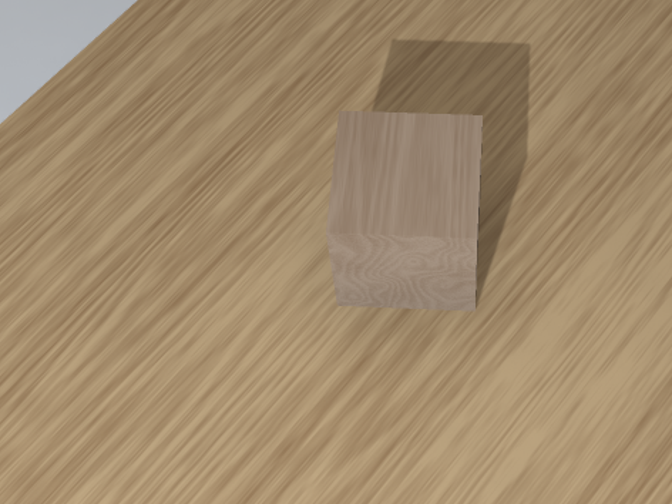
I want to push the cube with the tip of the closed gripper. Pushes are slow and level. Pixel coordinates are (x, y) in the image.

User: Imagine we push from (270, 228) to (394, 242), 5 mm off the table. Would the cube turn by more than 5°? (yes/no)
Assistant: no
